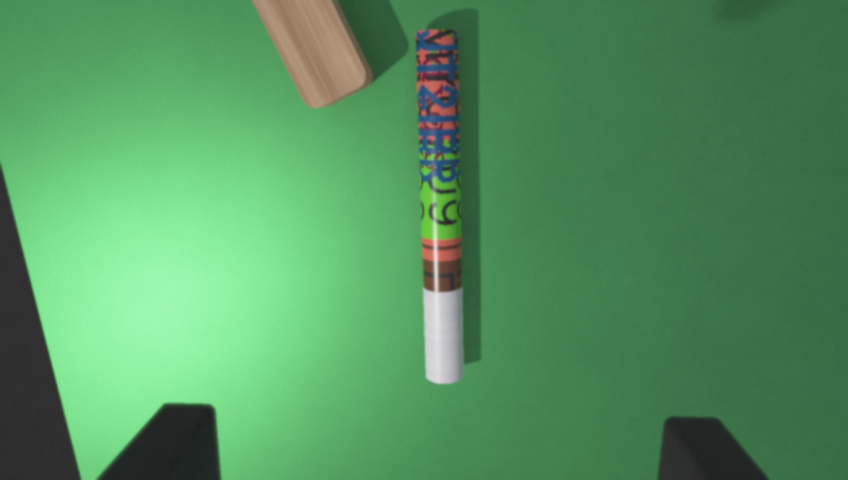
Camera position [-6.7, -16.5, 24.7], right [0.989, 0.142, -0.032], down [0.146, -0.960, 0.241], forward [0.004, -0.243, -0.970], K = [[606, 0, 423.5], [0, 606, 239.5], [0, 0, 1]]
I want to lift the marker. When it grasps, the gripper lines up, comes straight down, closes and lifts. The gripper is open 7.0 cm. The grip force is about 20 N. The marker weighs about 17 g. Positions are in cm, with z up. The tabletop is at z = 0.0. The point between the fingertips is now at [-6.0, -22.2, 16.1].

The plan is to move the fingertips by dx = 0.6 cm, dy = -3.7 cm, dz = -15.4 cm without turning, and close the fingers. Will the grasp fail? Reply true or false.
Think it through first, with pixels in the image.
Open fingertips: [359, 321] and [525, 324]
Their height above the table: 0.7 cm
Way in: clear.
The fingers overlap it by 0.9 cm from their tips.
Width at the pads: 1.6 cm
Once gripped, the pads press on it head-on.
Weight: about 17 g
Center of mass: [441, 215], 4.6 cm horizontally from the middle of where it's gripped
The pads can hold that.
Answer: false

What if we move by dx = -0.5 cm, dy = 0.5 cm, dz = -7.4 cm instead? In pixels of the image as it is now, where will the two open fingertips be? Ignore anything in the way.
[298, 279] and [551, 285]

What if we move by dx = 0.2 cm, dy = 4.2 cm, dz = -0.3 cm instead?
[259, 196] and [734, 204]

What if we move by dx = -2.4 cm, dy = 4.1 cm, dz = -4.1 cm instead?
[187, 155] and [520, 160]
